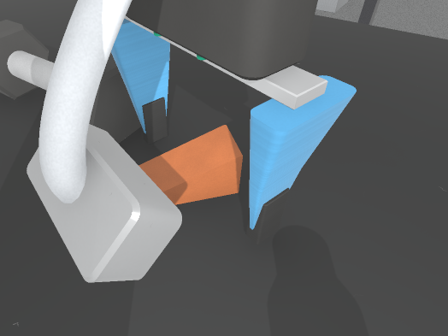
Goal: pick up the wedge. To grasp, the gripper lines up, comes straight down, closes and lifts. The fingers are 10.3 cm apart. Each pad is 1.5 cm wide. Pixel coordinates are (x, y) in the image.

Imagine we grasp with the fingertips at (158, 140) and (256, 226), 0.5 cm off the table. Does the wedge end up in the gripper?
Yes
